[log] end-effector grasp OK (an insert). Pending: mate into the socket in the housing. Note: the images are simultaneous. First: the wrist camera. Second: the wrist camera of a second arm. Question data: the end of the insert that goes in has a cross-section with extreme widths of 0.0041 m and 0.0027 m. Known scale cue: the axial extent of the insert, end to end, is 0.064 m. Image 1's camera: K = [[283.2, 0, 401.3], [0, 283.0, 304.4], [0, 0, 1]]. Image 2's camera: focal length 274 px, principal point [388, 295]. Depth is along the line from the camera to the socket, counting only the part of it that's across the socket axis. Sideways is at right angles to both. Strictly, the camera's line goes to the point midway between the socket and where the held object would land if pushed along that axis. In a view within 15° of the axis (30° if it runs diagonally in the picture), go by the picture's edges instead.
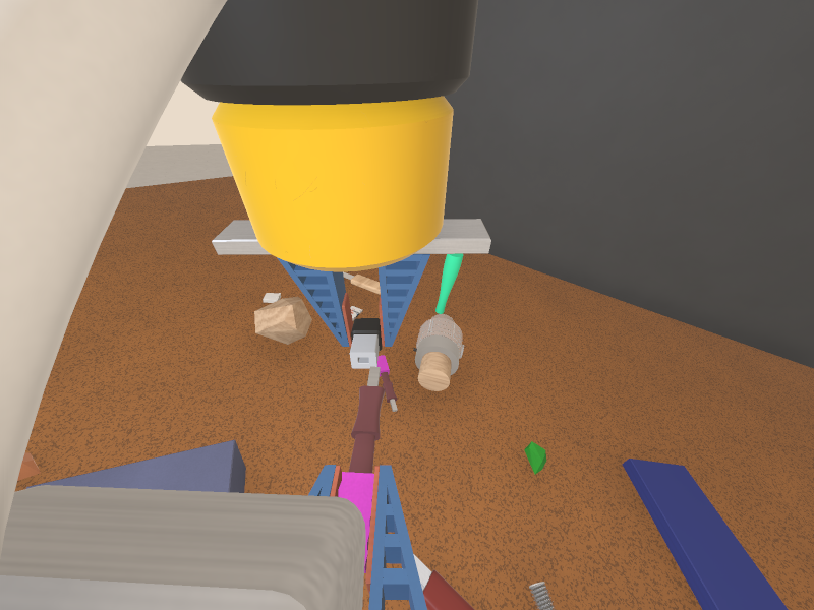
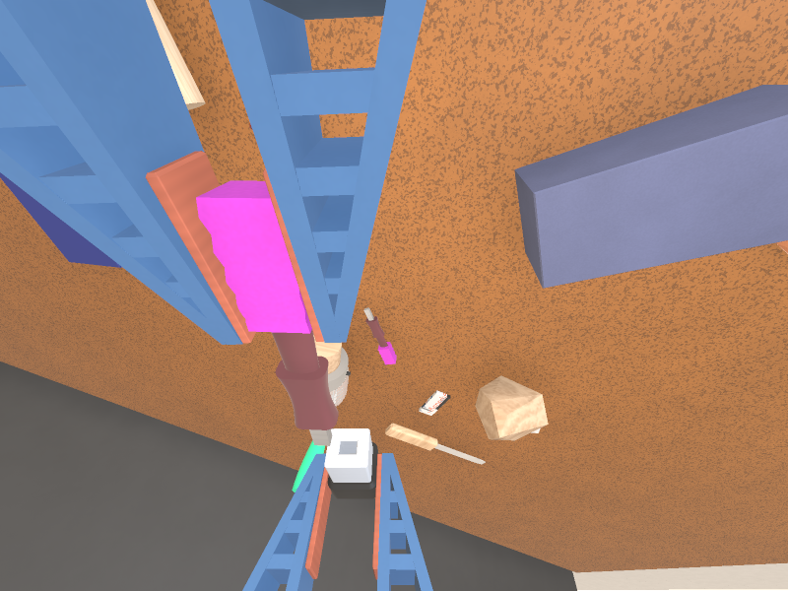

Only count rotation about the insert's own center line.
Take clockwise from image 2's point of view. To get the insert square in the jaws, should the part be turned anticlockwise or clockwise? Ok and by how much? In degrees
2° anticlockwise
